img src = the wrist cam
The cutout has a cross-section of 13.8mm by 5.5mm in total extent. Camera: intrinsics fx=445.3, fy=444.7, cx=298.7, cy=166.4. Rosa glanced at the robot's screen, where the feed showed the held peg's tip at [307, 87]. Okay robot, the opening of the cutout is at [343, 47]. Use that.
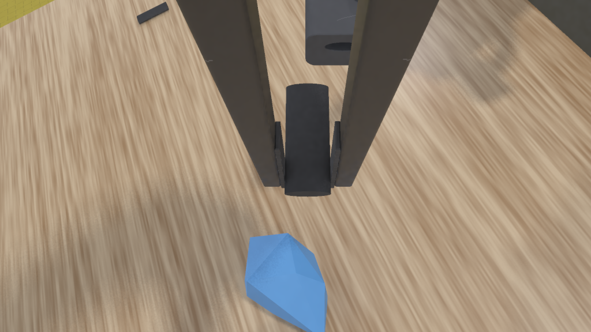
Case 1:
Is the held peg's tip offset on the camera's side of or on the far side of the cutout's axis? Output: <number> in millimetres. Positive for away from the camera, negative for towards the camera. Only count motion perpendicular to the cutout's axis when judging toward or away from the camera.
-8.9

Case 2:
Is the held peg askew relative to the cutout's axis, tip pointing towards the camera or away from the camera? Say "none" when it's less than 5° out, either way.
none

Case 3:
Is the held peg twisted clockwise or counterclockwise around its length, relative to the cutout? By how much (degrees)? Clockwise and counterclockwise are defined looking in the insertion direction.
1° counterclockwise

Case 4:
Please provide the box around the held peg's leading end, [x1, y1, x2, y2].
[286, 83, 328, 91]

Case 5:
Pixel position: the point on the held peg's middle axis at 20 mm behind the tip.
[307, 145]

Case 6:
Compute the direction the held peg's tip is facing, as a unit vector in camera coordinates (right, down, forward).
[0.00, -0.94, 0.35]

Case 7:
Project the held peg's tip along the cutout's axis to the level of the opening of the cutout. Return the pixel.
[307, 32]

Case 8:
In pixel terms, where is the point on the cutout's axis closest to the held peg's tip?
[345, 100]

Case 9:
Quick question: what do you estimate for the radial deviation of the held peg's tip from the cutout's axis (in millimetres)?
15.4
